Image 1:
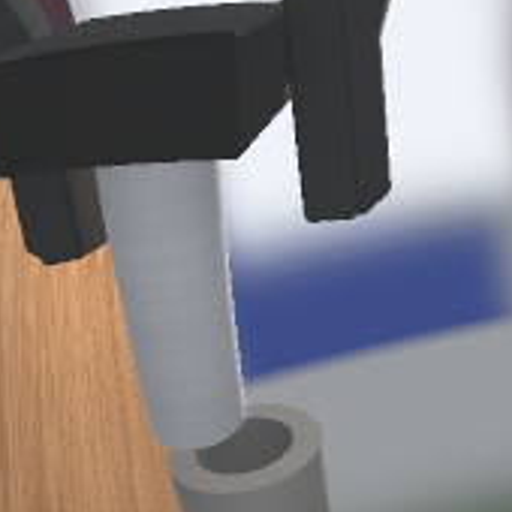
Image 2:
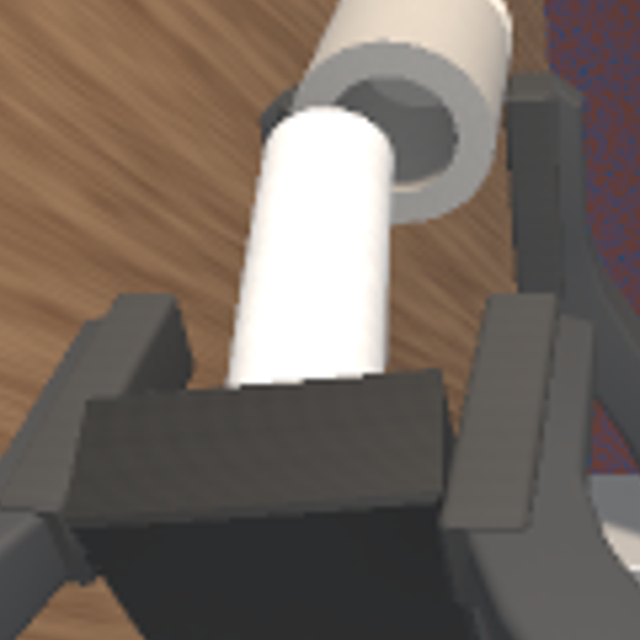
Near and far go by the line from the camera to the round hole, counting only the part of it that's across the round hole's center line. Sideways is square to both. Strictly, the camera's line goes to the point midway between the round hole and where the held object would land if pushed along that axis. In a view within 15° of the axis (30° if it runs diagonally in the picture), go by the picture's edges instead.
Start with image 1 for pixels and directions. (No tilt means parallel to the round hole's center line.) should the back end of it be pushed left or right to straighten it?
left

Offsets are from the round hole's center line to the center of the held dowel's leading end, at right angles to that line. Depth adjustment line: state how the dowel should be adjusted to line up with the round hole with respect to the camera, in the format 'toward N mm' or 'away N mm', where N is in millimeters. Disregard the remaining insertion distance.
toward 2.3 mm

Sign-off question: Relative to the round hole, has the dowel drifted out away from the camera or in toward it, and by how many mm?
Out away from the camera, 2.3 mm

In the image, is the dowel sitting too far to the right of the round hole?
No

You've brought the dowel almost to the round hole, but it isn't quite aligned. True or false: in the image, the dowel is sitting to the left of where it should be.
True

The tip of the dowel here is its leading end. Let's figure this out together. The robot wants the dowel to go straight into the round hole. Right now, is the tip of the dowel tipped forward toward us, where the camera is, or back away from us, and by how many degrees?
Back away from us, 9.9 degrees.

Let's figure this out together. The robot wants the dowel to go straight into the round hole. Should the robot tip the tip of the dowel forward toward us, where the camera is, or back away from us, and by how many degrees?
Forward toward us, 9.9 degrees.
